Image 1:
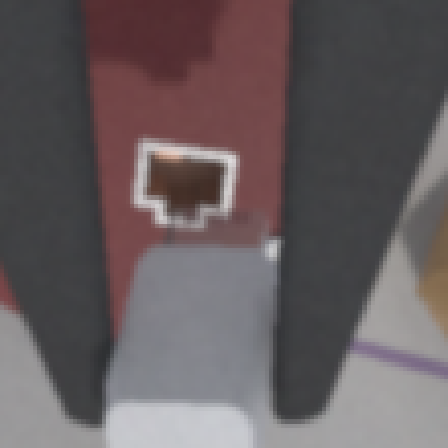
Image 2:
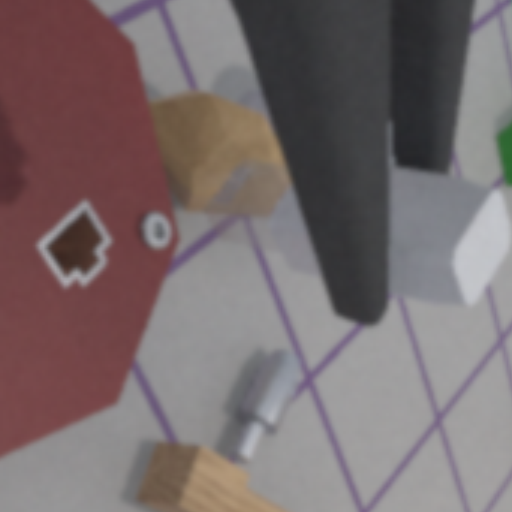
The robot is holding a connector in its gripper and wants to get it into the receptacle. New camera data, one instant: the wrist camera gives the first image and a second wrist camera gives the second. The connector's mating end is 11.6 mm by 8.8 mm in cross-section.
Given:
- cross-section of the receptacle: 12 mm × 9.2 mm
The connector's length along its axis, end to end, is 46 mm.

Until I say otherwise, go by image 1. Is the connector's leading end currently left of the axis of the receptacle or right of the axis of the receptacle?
Right

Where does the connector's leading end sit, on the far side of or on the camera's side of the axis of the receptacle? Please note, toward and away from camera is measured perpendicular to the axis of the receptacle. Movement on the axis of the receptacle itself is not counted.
Camera's side

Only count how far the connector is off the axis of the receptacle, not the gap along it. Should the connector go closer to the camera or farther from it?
Farther

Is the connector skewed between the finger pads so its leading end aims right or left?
Right

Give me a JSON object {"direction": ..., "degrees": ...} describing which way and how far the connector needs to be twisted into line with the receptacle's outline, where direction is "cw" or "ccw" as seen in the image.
{"direction": "cw", "degrees": 9}

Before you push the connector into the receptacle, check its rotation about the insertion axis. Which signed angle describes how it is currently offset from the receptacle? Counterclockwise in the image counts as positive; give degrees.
+9°

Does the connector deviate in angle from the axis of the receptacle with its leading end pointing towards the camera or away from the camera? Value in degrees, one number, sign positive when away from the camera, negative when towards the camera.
-8

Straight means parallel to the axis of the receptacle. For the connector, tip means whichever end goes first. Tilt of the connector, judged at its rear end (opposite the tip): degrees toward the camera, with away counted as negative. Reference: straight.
-8°

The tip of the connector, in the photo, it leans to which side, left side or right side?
right

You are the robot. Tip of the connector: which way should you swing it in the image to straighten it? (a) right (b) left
b

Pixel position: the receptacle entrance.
(185, 179)

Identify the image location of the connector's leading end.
(220, 234)

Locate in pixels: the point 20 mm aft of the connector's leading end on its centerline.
(204, 316)

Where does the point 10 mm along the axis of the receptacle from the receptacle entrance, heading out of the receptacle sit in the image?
(185, 200)

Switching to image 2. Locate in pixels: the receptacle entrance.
(75, 243)

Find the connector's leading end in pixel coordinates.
(231, 199)

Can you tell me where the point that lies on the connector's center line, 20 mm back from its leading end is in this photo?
(330, 218)

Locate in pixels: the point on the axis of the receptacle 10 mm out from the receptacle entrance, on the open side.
(112, 241)

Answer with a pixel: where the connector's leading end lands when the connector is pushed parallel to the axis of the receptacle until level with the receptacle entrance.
(72, 209)

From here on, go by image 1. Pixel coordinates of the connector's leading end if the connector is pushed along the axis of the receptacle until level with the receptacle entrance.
(213, 149)
